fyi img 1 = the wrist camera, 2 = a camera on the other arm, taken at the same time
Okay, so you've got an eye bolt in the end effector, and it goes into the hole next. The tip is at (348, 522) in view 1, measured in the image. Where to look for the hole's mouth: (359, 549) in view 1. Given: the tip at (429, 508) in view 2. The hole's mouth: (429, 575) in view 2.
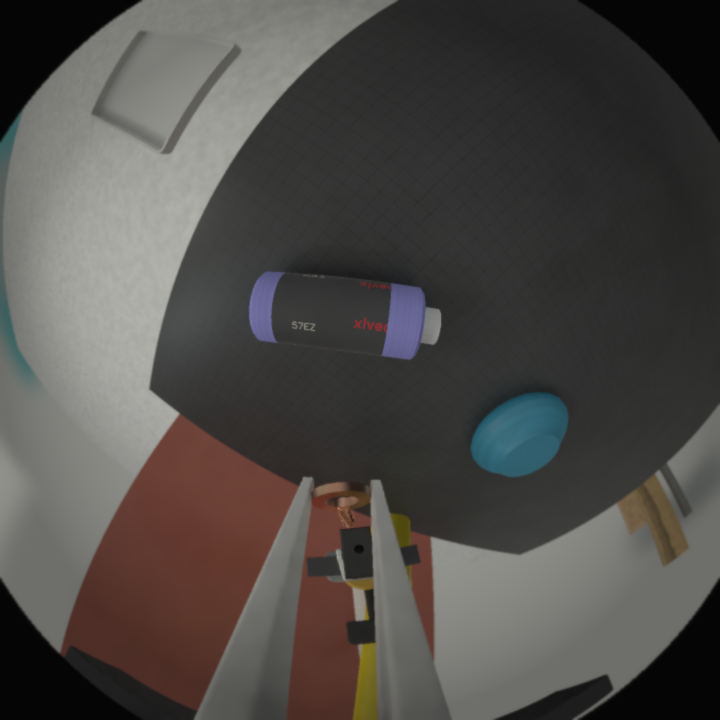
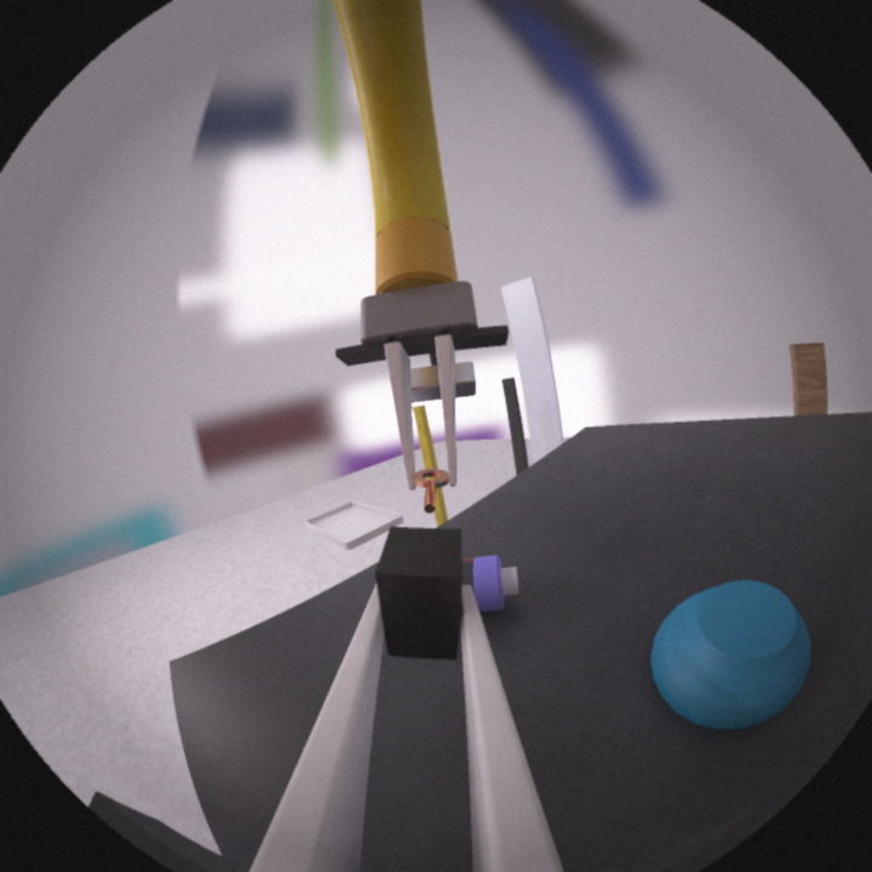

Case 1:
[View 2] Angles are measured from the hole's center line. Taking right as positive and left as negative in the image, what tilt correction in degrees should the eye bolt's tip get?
-2.1°
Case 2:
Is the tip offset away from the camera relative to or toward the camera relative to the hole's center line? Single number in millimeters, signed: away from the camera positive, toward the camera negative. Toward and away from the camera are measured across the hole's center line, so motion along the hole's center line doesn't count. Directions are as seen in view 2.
+6.0
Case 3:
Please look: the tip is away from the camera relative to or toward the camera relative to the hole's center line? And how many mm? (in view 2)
6.0 mm away
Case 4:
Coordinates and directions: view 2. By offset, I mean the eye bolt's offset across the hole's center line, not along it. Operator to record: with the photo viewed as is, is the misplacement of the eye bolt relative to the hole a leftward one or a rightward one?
Leftward
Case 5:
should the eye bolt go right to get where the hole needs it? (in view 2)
yes
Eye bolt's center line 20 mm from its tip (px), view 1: (345, 510)
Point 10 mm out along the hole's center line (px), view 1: (359, 546)
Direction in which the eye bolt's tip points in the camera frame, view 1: [0.04, 0.77, 0.64]
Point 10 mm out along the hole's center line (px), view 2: (431, 558)
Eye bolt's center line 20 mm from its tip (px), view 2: (430, 491)
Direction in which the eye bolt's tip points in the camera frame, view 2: [-0.02, 0.28, -0.96]
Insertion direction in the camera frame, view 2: [-0.05, 0.28, -0.96]
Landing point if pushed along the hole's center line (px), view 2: (417, 587)
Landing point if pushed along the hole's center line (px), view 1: (351, 542)
